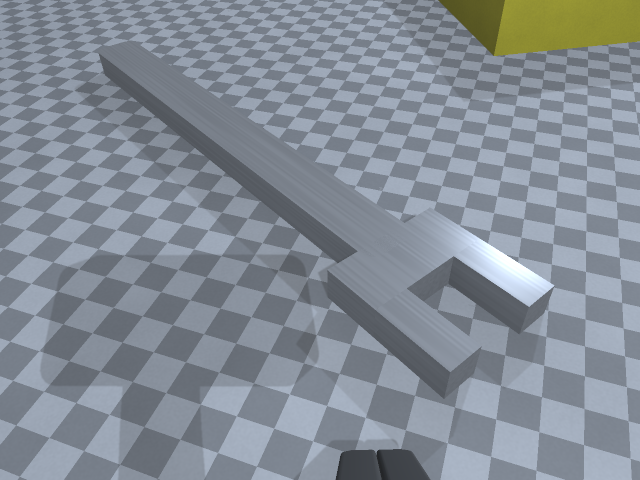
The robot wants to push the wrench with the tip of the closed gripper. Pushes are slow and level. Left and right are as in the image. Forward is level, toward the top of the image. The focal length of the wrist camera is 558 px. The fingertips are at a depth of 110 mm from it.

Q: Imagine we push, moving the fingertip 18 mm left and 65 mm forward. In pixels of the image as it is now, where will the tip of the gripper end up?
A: (294, 238)

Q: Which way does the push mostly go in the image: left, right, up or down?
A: up

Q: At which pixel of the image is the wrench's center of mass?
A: (264, 165)

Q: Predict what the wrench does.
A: It slides along with almost no turn.

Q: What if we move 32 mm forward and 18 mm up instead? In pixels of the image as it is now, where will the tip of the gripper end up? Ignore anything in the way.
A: (369, 277)
